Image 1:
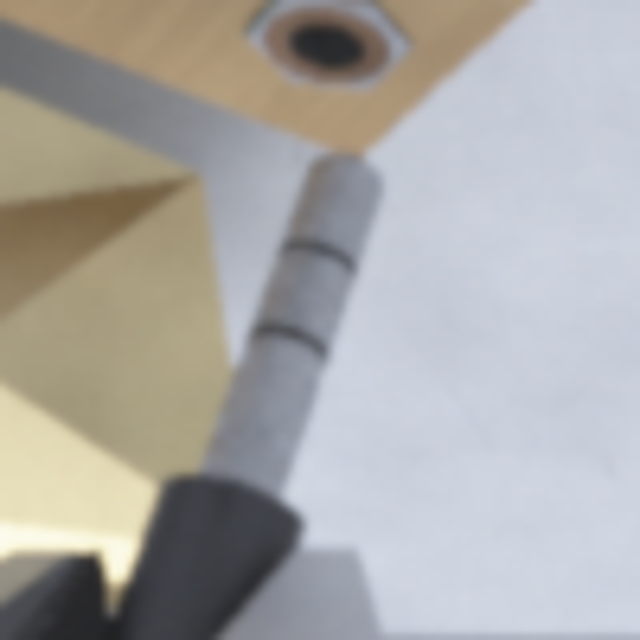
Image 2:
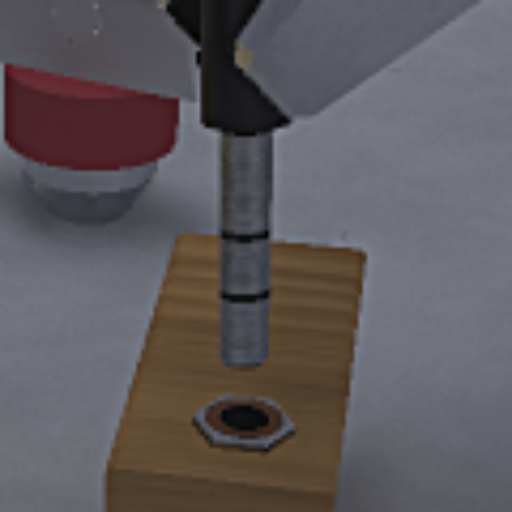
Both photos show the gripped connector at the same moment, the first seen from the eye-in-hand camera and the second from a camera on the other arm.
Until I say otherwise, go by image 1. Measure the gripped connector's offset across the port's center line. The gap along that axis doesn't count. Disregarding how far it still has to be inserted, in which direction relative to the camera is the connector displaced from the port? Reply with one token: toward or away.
away
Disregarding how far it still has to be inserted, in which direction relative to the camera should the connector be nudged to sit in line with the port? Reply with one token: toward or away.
toward
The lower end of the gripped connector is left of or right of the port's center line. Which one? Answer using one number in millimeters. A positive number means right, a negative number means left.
+3.5
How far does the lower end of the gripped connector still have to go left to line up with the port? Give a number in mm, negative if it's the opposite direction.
+3.5
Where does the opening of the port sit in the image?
(327,46)
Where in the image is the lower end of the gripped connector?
(350,167)
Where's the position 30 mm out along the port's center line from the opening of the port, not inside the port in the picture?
(267,369)
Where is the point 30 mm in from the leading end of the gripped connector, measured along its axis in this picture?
(232,509)
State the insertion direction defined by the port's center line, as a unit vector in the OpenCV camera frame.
[0.03, -0.81, 0.58]
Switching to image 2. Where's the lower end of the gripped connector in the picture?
(243,363)
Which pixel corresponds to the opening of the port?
(244,418)
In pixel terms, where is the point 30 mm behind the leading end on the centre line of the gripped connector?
(246,120)
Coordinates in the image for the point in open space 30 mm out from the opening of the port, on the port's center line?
(265,200)
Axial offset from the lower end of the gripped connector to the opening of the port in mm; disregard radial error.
10.1 mm
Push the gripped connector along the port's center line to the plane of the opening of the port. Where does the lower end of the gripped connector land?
(237,433)
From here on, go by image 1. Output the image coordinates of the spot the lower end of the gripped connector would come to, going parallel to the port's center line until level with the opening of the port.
(367,67)
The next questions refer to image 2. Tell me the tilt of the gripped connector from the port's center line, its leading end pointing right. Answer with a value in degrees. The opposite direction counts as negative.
+4
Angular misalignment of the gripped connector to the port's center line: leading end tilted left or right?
right
